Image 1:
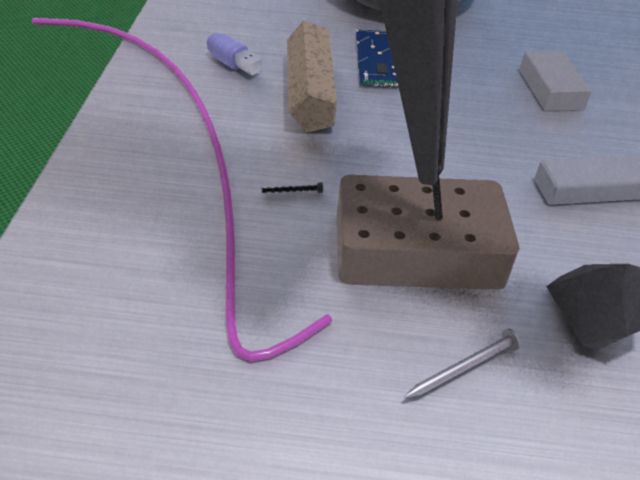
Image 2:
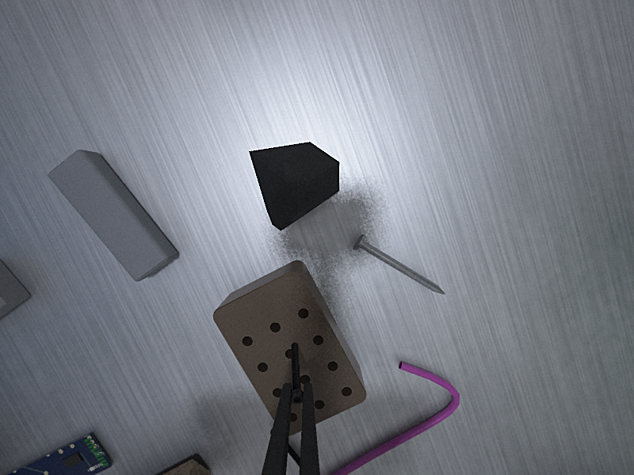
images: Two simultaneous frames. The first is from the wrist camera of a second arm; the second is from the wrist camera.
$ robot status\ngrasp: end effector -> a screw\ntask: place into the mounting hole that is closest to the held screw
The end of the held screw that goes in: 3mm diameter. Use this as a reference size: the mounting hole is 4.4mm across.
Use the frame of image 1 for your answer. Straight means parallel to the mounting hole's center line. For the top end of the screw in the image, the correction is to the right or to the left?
right

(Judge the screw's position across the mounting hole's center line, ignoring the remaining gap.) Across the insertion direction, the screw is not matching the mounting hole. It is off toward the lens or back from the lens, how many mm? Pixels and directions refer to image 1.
Toward the lens, 3 mm.

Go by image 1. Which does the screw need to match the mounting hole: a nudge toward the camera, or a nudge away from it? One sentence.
It needs a nudge away from the camera.

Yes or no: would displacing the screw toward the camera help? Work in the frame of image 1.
No

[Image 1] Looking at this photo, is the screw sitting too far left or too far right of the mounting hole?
It's sitting too far right.

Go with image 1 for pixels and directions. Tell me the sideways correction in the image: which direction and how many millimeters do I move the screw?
Left, 4 mm
